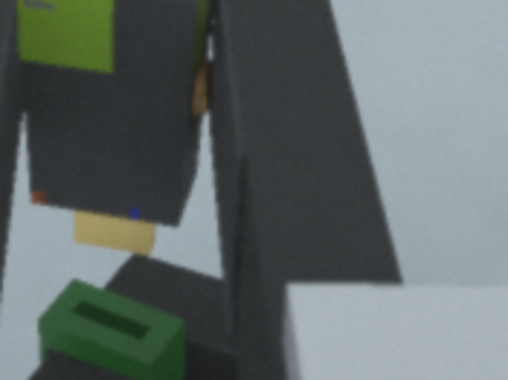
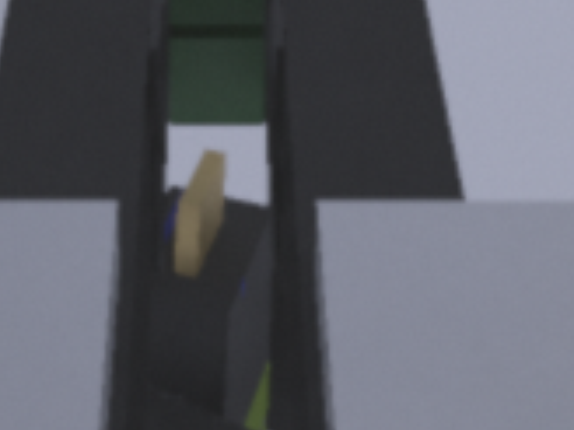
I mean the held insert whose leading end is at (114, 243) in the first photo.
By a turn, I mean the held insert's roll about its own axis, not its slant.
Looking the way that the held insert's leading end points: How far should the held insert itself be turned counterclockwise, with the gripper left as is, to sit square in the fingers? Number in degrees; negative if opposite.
+14
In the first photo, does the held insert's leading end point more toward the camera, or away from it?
away
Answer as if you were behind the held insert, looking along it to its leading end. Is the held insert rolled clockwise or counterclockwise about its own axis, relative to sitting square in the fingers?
clockwise
